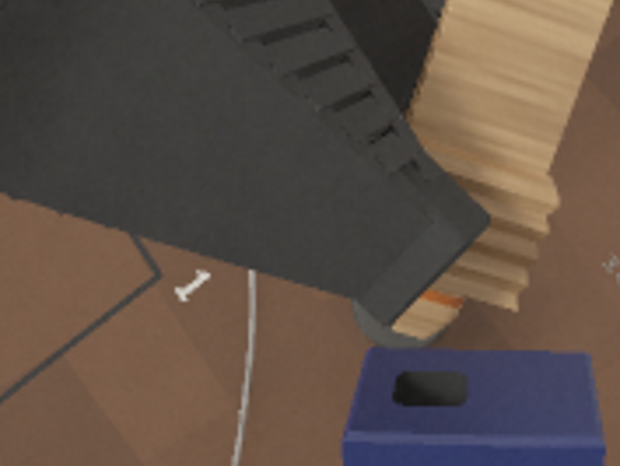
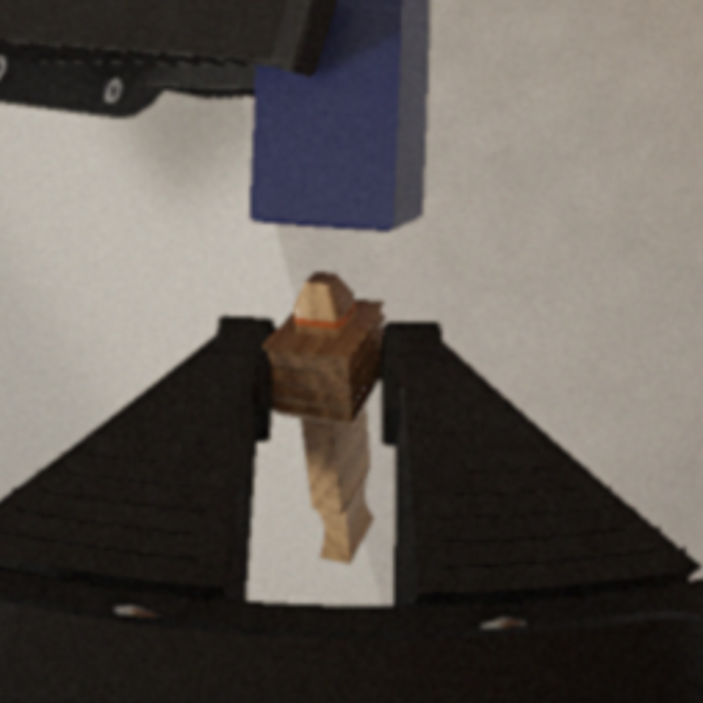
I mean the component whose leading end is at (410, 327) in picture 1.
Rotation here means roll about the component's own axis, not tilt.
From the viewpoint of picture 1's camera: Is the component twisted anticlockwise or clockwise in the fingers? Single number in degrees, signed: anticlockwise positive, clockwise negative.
20.4
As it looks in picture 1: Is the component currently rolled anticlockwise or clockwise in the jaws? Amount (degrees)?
20.4° anticlockwise
